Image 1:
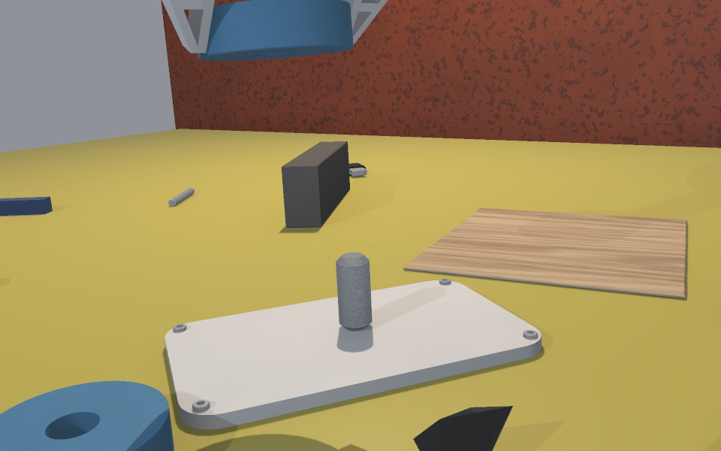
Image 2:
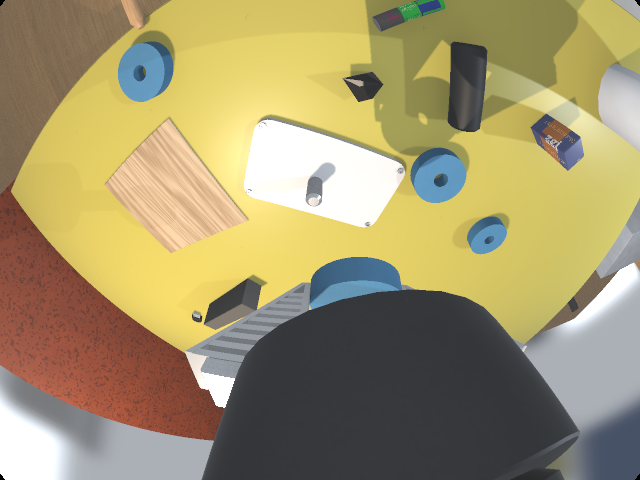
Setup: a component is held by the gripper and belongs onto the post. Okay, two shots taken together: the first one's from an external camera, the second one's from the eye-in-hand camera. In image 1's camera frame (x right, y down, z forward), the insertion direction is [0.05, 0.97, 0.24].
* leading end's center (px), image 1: [276, 54]
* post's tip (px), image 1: [352, 255]
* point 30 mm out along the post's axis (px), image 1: [347, 165]
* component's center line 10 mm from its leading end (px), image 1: [273, 17]
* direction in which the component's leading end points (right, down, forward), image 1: [0.08, 0.98, 0.20]
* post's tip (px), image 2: [313, 201]
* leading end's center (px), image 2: [355, 283]
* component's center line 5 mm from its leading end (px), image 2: [356, 292]
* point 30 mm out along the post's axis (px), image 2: [311, 232]
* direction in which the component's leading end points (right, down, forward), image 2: [0.03, -0.75, 0.66]
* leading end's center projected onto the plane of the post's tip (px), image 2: [348, 202]
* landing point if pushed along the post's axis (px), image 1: [293, 272]

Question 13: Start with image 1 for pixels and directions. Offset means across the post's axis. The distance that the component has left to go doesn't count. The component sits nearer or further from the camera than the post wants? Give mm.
Nearer, 13.9 mm.

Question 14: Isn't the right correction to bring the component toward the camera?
No

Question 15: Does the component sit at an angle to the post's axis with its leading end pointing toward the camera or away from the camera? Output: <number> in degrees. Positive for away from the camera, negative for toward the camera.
-3

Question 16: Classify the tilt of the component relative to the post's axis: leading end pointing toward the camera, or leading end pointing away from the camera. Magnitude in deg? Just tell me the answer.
toward, 3°

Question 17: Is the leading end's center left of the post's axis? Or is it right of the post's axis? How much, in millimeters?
left, 19.1 mm

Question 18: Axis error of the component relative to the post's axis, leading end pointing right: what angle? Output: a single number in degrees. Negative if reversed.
2

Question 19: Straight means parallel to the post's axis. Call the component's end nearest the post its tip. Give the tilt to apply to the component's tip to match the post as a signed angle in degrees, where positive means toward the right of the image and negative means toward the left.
-2°
